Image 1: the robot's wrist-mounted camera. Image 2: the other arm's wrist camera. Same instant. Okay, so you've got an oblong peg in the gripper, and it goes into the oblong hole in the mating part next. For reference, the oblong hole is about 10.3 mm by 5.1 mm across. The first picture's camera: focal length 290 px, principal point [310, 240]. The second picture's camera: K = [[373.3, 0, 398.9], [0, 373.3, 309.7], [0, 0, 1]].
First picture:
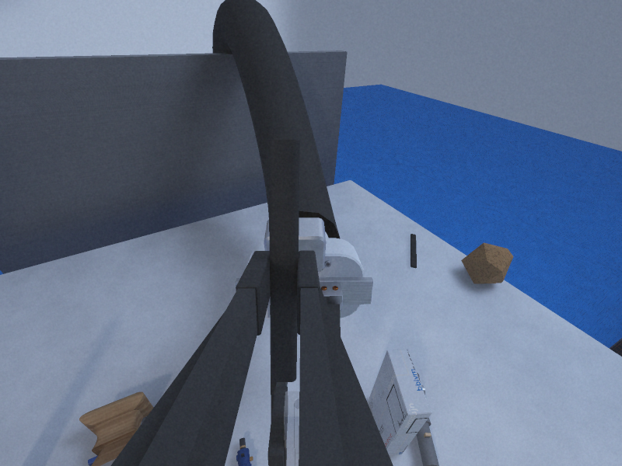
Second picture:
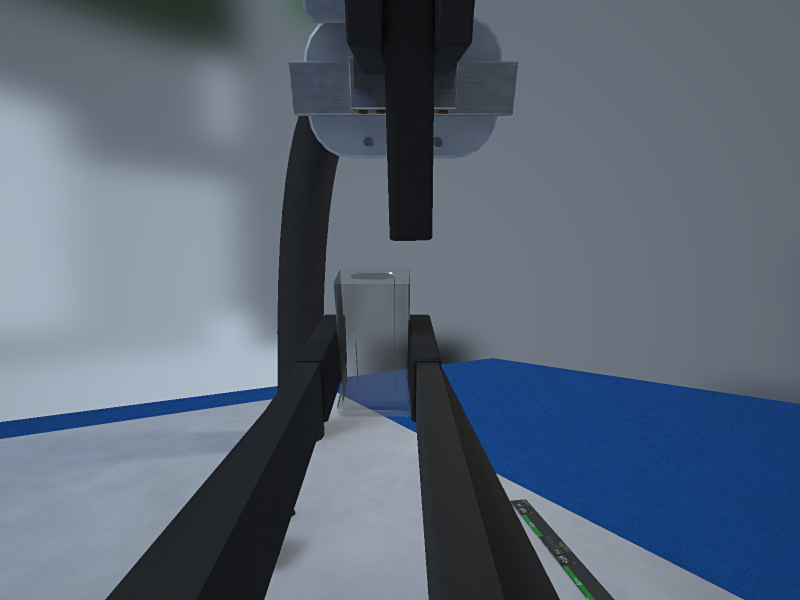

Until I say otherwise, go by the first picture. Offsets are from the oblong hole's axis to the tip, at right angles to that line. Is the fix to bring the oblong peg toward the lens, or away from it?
Toward the lens, 2.7 mm.
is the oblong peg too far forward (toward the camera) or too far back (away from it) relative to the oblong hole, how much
too far back, 2.7 mm
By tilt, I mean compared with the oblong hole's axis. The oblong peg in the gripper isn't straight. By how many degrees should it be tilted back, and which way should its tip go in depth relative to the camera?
2°, tip toward the camera
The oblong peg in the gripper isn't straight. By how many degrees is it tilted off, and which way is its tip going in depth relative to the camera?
2°, tip away from the camera
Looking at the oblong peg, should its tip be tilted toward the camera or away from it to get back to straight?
toward
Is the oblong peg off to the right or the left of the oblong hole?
It's off to the left.
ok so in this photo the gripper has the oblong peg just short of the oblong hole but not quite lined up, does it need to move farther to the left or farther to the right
farther to the right
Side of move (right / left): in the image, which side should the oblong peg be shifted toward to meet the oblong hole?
Right
